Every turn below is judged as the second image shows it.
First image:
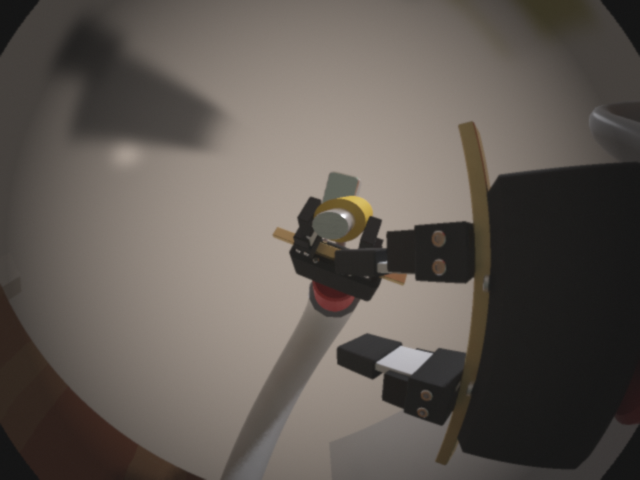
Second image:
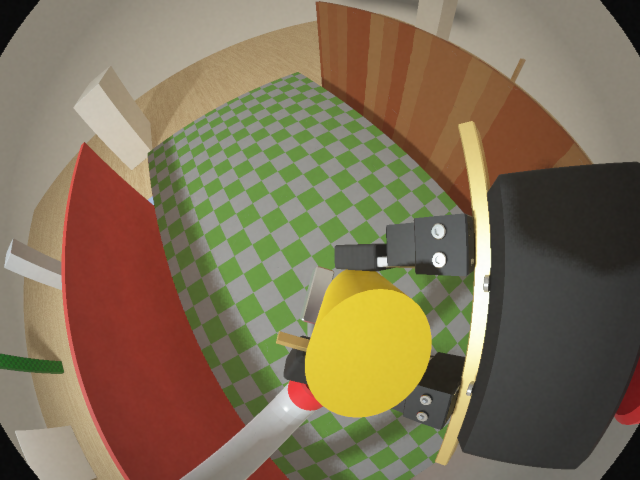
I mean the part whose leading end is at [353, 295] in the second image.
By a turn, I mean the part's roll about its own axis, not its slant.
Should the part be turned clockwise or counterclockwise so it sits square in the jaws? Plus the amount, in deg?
15° counterclockwise
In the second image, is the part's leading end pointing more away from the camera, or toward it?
away
